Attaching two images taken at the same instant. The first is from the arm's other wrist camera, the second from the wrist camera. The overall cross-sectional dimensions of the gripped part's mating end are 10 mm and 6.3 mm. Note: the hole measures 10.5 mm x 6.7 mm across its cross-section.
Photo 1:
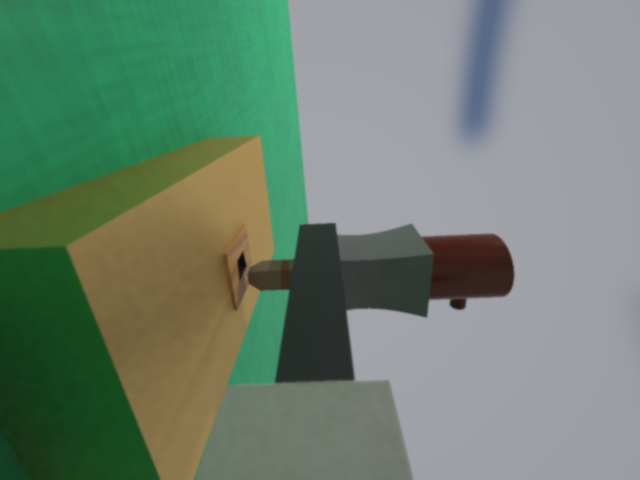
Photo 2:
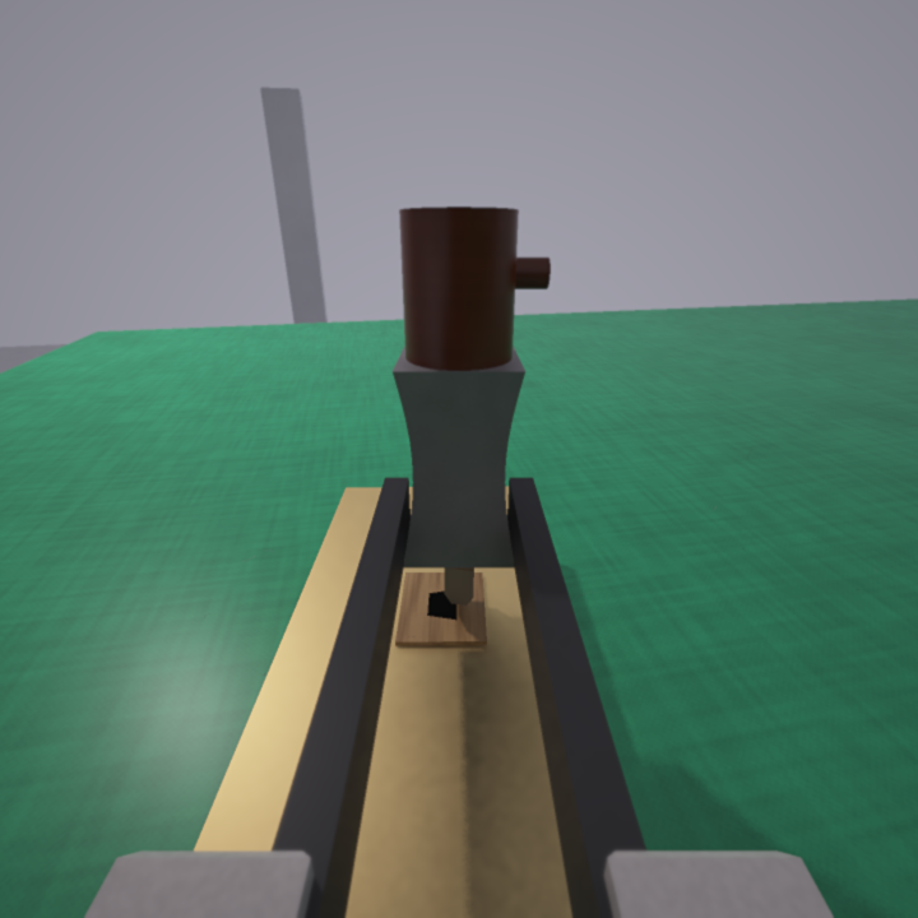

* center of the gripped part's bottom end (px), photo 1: (249, 274)
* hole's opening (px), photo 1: (241, 264)
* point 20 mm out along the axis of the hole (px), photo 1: (303, 262)
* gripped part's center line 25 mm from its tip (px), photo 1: (325, 271)
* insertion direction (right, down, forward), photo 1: [-1.00, 0.04, 0.05]
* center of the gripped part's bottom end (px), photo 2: (459, 597)
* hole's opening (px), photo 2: (442, 604)
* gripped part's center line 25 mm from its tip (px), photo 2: (459, 500)
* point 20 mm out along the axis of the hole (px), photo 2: (440, 530)
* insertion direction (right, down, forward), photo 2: [0.01, 0.90, 0.43]
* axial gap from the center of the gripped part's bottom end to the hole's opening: 2.0 mm
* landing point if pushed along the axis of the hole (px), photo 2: (459, 604)
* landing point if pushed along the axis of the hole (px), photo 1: (243, 274)
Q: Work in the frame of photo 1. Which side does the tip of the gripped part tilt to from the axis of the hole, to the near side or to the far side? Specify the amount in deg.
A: 2° to the near side
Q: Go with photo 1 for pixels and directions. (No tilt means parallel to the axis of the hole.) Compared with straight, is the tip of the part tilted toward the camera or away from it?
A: The tip is tilted 2° toward the camera.
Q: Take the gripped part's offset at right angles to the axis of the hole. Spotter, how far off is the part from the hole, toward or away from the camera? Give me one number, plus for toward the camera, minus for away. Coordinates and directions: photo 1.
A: -1.6 mm
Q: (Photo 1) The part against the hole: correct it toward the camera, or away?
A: toward the camera
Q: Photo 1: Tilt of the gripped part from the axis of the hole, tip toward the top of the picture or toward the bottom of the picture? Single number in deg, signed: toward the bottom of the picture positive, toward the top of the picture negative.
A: 0
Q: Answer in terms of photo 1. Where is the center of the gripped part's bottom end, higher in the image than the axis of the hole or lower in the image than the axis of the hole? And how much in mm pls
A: 3.4 mm lower
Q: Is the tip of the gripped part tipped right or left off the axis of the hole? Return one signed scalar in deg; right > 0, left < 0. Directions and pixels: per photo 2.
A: -1
